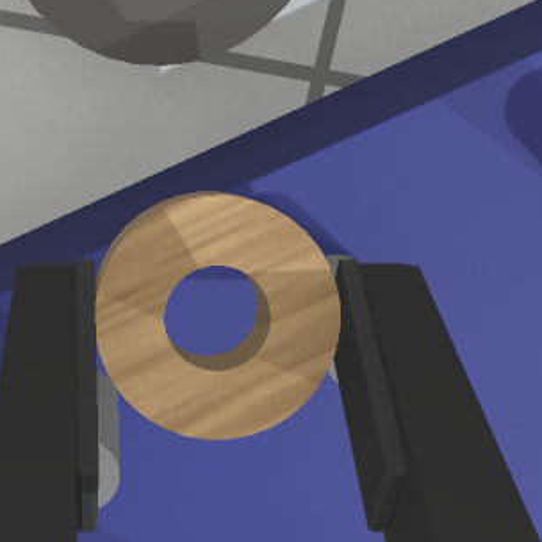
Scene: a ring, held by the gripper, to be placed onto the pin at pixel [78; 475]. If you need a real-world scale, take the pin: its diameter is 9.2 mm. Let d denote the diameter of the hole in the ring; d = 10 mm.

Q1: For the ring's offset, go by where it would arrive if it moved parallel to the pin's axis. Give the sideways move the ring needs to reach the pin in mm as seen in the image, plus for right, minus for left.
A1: -14.8 mm

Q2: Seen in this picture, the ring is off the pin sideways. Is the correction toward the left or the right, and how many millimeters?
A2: Toward the left, 14.8 mm

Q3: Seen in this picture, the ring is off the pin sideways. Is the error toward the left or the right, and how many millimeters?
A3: Toward the right, 14.8 mm

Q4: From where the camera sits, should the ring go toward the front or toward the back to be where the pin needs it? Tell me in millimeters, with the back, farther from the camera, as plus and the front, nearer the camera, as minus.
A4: +21.1 mm

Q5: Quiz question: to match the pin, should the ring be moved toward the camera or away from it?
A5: Away from it

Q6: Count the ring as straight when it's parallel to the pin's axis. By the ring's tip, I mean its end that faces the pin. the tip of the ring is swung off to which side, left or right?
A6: left

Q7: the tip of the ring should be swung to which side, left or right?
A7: right

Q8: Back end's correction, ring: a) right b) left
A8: b

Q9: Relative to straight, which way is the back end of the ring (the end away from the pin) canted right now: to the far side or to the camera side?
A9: Camera side

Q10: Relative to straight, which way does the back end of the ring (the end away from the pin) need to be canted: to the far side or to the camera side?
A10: Far side

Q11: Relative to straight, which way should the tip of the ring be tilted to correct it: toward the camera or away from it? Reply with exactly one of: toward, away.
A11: toward
